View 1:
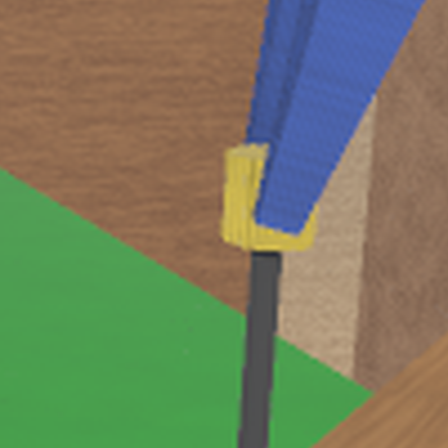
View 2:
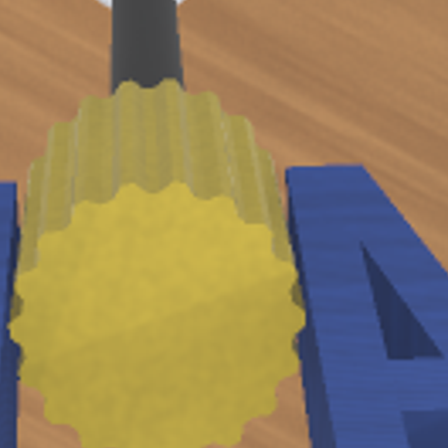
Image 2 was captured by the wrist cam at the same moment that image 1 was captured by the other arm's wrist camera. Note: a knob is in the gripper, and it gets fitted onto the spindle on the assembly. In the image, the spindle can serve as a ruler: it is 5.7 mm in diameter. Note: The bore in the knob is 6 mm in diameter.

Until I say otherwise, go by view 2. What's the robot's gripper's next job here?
It's lined up and straight, so push it straight on.
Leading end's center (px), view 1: [267, 240]
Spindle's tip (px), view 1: [266, 253]
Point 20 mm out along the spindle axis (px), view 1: [274, 143]
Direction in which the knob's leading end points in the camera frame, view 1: [-0.06, 0.96, 0.26]
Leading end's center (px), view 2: [152, 202]
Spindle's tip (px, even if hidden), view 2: [151, 186]
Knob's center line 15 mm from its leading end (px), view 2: [157, 317]
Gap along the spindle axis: 2.4 mm
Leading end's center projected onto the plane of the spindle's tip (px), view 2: [151, 186]
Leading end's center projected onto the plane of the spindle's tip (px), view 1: [266, 253]
